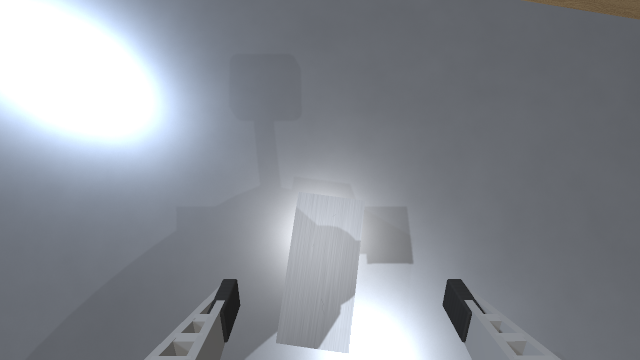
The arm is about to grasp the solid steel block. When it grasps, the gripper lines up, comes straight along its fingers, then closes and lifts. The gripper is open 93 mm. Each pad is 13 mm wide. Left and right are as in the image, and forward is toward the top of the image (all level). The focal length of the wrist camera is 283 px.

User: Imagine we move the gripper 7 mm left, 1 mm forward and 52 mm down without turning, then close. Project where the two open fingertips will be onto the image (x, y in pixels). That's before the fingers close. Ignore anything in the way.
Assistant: [250, 272] and [397, 272]

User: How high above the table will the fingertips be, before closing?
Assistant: 24 mm

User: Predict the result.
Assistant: It's held firmly, and lifts cleanly.
